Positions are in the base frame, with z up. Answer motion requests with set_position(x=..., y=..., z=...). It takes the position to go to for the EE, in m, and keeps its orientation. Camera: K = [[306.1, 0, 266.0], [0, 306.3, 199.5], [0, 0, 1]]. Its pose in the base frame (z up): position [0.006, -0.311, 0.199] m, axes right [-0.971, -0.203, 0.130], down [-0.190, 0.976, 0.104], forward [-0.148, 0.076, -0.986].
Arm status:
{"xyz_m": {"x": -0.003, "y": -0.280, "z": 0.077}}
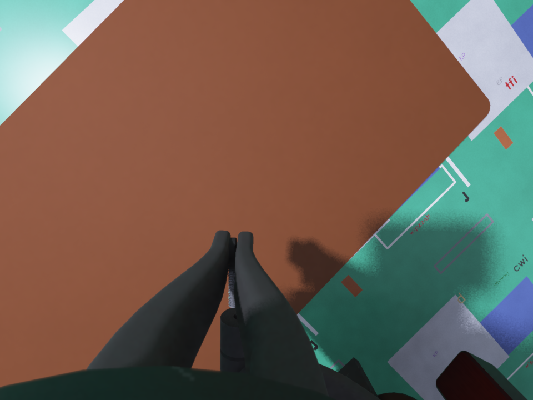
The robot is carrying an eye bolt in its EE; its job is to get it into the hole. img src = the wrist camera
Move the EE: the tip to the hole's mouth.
set_position(x=-0.007, y=-0.275, z=0.075)
